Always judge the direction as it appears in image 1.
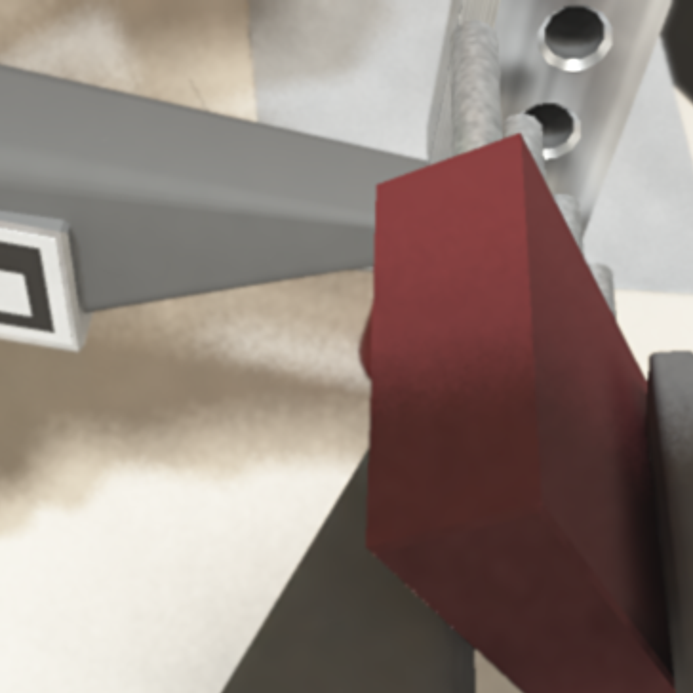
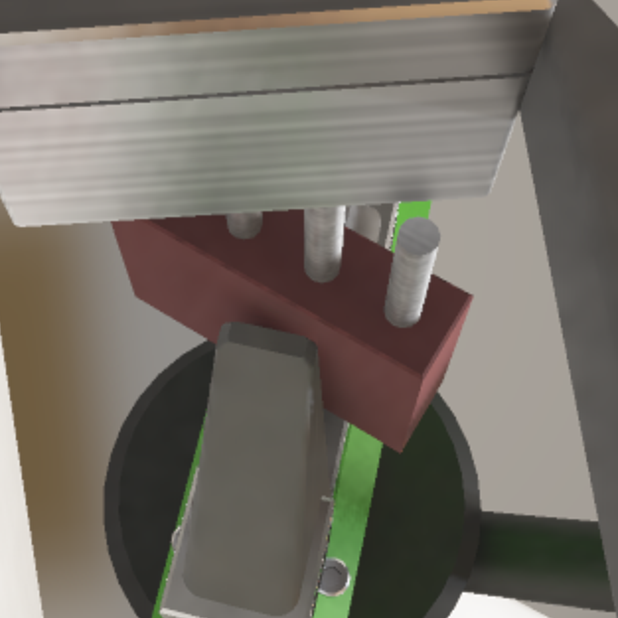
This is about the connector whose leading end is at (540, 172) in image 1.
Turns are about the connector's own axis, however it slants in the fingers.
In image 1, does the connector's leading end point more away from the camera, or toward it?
away
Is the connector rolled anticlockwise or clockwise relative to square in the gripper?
anticlockwise
